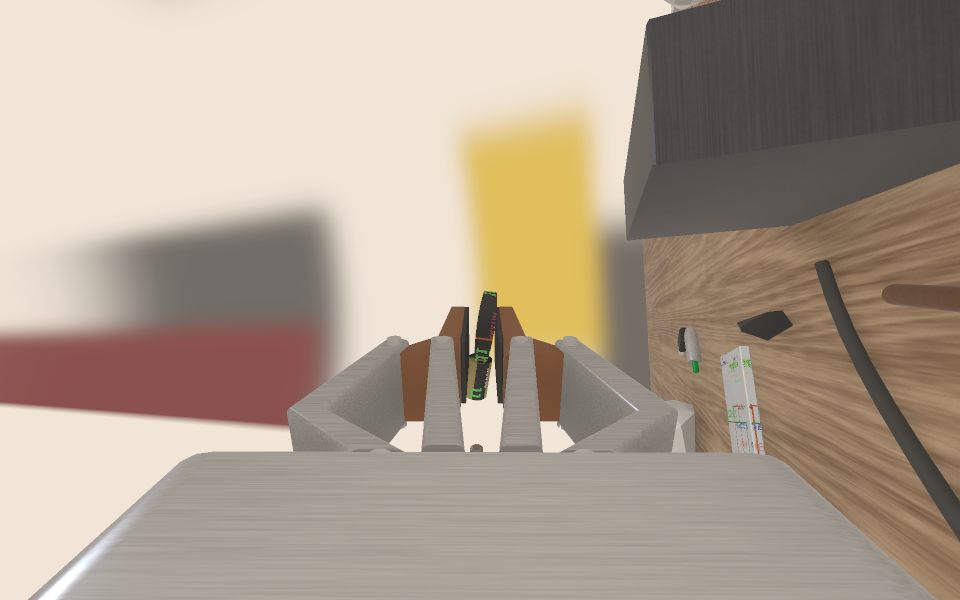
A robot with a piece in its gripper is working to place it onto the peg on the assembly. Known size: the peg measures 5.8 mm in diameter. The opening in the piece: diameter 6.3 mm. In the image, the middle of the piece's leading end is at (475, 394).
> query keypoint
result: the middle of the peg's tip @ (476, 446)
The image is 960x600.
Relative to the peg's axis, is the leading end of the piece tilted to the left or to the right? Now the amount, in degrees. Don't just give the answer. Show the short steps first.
Leading end at (475, 394)
30 mm back along its center line: (484, 330)
If it were straight, that would be at (473, 329)
The difference has a component of 11.3 px to the right
At about 2.44 px/mm, that's 11.3 / 2.44 = 4.6 mm
Its back end leans asin(4.6 / 30) = 9° that way, so its leading end points to the left
=> left, 9°
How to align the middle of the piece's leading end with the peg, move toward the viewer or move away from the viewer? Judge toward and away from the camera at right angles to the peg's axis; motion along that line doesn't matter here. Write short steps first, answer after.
Leading end at (475, 394), peg at (476, 446)
Gap along the axis ≈ 24.9 mm
Pushed straight on, it lands at (476, 443)
Its miss has a component of 3.5 px away from the viewer
Scale that way ≈ 1.46 px/mm
Offset = 3.5 / 1.46 = 2.4 mm
=> toward
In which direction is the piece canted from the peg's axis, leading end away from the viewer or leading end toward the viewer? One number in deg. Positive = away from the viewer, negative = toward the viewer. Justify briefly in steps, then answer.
If it were straight, the piece would be seen about 59° from end-on
It's seen about 59° from end-on
Its back end leans 59 - 59 = 0°
=> 0
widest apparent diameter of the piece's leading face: 23 px
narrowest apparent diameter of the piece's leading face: 12 px
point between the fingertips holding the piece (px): (481, 332)
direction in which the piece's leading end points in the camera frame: [-0.14, 0.95, 0.29]
